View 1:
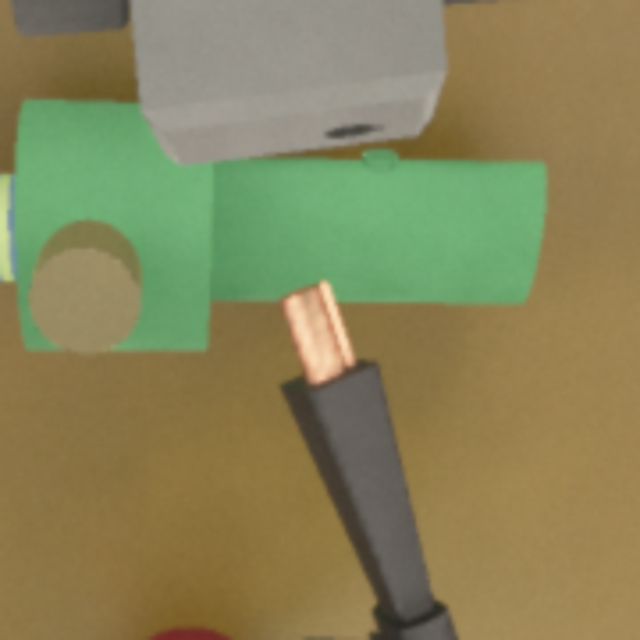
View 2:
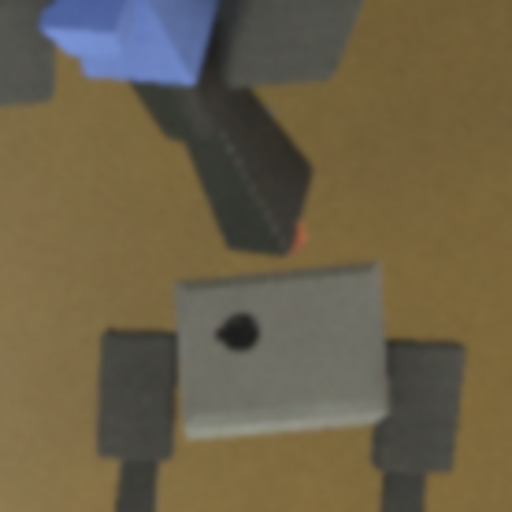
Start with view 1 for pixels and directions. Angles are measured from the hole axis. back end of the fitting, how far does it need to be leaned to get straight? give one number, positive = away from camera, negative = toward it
-14°
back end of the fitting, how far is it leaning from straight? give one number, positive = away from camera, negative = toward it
+14°
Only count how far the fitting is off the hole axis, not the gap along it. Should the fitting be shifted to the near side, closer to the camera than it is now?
Yes
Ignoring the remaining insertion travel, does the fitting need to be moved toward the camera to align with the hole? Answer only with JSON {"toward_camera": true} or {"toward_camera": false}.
{"toward_camera": true}
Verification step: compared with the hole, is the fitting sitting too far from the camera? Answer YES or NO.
YES
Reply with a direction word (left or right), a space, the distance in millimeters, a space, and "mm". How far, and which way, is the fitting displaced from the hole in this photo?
left 5 mm
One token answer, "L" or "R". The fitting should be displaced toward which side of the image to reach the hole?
R
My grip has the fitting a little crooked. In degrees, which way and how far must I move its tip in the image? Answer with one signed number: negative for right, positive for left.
-14°
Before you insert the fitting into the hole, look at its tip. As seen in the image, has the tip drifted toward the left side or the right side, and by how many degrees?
The left side, 14 degrees
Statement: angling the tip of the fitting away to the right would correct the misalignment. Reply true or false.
true
